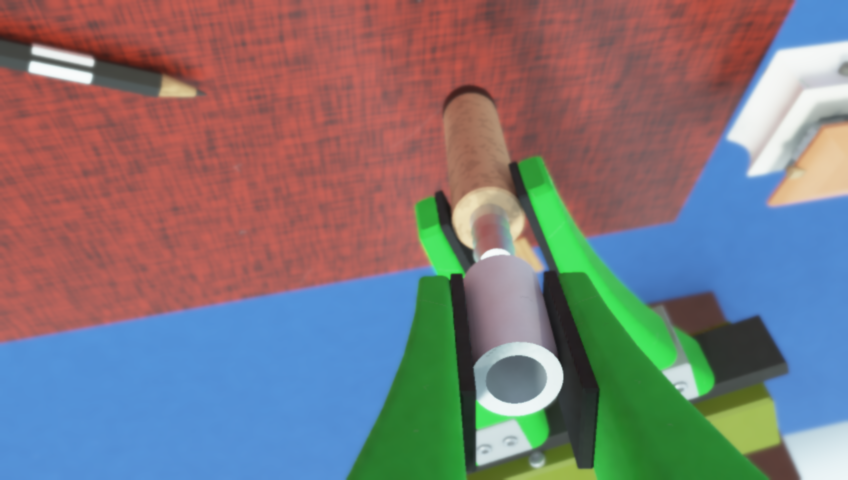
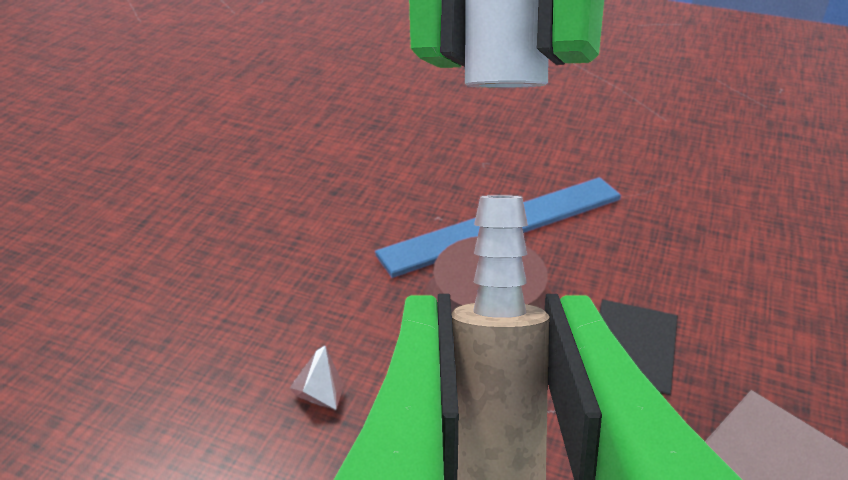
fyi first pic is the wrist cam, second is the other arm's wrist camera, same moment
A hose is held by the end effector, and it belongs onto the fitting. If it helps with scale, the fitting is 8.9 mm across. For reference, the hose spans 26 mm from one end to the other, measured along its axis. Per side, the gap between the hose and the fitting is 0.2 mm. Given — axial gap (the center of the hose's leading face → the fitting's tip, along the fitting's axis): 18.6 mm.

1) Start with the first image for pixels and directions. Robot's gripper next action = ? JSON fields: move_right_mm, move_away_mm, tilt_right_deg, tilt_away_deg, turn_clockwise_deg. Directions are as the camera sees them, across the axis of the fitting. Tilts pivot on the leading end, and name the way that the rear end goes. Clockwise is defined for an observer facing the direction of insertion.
{"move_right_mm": 0.1, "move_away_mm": 6.2, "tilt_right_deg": 0, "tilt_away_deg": 0, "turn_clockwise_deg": 0}
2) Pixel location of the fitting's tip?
(496, 263)
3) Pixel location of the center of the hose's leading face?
(500, 286)
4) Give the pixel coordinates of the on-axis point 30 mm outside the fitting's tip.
(512, 351)
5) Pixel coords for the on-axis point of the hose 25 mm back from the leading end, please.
(515, 373)
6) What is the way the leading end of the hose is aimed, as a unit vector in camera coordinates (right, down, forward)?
[0.00, -0.48, 0.88]
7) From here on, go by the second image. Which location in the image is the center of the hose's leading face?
(506, 85)
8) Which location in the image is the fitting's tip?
(501, 196)
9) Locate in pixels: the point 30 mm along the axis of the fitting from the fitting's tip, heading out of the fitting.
(503, 10)
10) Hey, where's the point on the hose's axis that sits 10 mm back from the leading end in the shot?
(506, 25)
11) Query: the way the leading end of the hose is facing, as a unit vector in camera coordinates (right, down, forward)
[0.00, 0.99, 0.13]
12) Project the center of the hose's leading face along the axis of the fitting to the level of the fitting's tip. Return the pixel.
(504, 194)
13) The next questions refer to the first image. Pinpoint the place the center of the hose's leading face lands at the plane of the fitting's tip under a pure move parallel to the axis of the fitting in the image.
(491, 238)
